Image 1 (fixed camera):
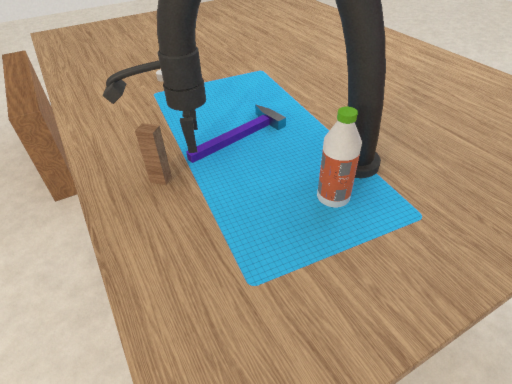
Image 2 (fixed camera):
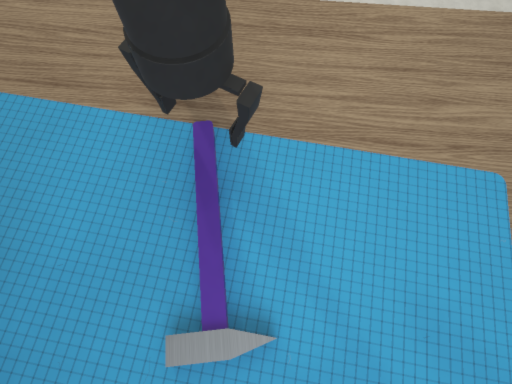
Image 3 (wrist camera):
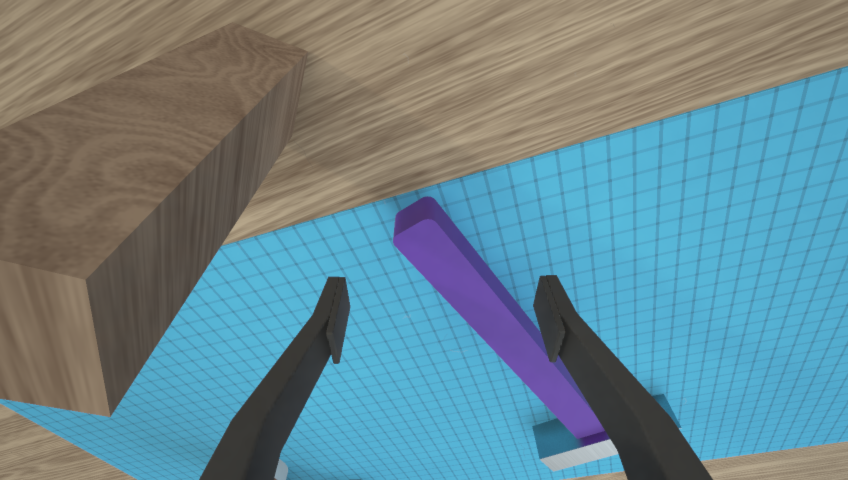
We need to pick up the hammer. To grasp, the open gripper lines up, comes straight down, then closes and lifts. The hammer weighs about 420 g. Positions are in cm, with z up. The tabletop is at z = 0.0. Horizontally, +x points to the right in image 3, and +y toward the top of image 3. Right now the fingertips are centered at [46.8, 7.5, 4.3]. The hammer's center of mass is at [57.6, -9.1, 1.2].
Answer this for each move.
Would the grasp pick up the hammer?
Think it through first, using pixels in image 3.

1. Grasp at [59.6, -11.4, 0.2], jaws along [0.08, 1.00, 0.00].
Open fingertips: [583, 450] and [617, 400]
Their height above the table: 0.2 cm
Way in: clear.
The fingers overlap it by 2.3 cm from their tips.
Width at the pads: 3.4 cm
Once gripped, the pads press on it about 10° from head-on.
Weight: about 420 g
Center of mass: [583, 424], 2.3 cm horizontally from the middle of where it's gripped
The pads can hold that.
Answer: Yes
